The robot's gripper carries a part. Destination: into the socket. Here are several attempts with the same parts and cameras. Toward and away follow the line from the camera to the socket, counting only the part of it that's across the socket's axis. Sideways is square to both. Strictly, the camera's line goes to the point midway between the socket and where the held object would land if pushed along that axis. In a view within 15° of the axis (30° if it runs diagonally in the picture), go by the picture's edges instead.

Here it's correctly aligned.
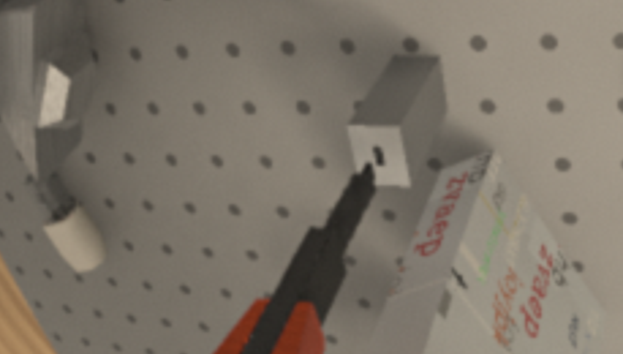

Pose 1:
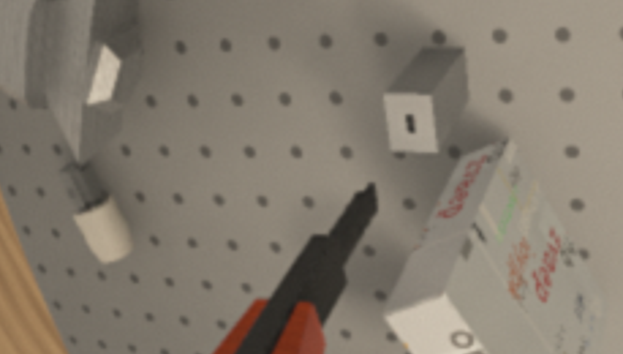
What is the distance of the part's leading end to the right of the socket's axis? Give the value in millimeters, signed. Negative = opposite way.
1.6
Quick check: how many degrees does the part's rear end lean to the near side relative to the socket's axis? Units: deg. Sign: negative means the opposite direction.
0
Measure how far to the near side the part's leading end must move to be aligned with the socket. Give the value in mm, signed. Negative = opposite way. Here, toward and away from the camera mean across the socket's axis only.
2.0
